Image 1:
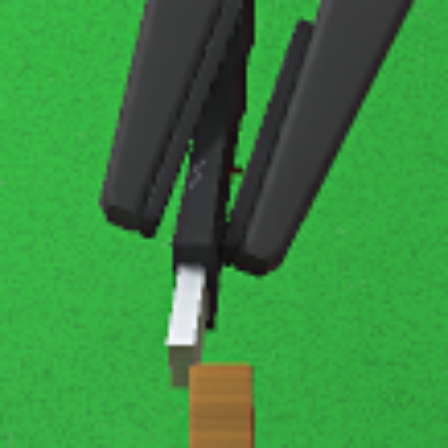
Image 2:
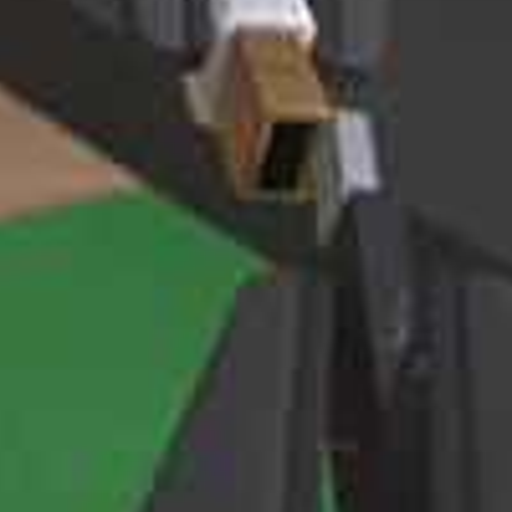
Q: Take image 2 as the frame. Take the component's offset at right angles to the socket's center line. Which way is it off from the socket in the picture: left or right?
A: Right

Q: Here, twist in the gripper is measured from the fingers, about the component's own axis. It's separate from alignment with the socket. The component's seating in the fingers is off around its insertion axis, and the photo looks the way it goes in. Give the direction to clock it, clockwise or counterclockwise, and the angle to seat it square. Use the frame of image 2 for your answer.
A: counterclockwise, 18°

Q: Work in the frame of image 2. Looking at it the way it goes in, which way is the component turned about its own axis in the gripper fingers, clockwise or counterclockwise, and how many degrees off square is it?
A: 18° clockwise

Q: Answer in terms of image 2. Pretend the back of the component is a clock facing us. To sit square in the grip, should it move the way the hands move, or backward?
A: It should move backward, 18°.

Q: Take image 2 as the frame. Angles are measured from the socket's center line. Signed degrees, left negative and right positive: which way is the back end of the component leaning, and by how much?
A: -10°

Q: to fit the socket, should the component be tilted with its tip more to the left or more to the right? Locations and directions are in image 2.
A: left

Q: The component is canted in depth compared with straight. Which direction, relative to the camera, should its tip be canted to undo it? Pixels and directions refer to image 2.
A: Away from the camera
